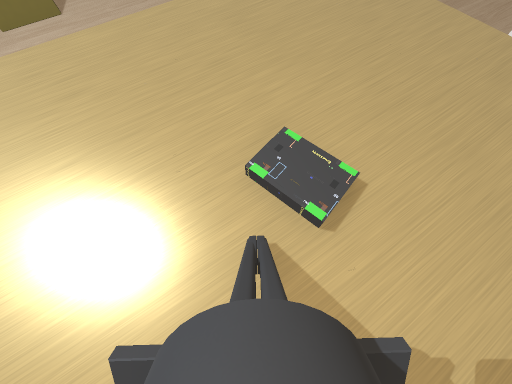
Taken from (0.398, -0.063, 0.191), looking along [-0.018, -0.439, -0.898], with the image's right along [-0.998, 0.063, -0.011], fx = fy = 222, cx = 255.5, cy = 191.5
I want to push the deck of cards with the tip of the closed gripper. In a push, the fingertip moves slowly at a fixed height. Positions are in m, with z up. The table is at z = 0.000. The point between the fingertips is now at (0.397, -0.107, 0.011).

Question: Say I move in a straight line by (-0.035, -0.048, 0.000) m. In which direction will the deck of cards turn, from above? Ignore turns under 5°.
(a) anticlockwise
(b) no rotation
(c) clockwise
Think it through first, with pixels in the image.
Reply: The push goes from (256, 240) to (291, 186).
In the image, it goes mostly up.
The center of mass is at (300, 173).
The push's line passes through the center of mass.
Pushing up, through the center of mass, slides it with almost no turn.
Answer: b
